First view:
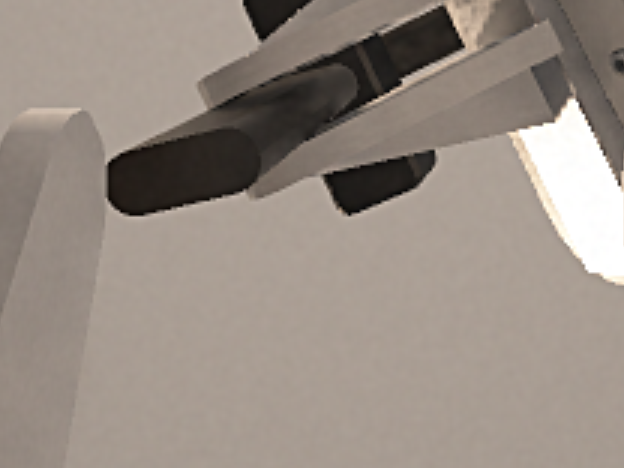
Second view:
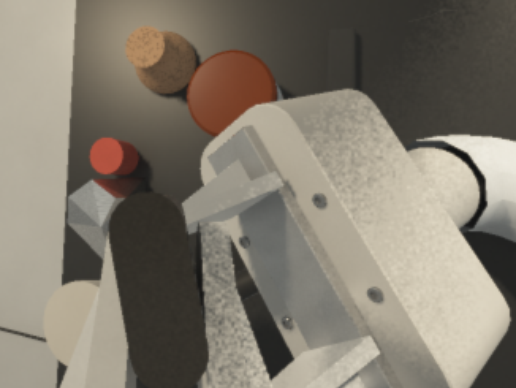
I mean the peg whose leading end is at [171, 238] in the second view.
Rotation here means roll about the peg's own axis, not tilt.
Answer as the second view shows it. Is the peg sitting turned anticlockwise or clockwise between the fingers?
anticlockwise
